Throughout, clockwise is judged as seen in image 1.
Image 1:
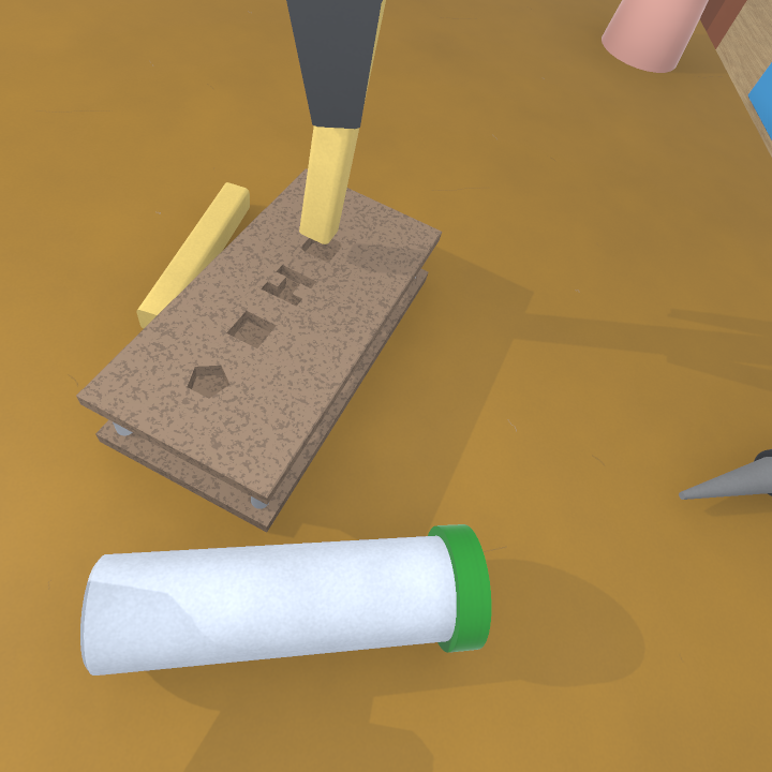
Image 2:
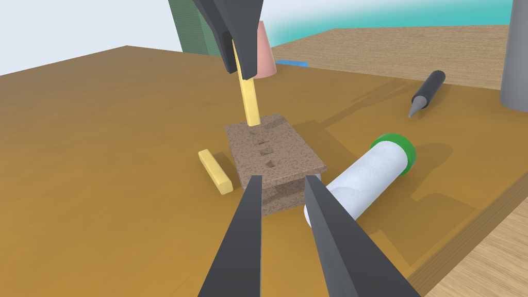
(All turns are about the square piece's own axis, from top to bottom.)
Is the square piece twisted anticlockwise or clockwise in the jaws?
clockwise
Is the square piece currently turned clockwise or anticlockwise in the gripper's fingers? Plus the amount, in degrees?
25.1° clockwise
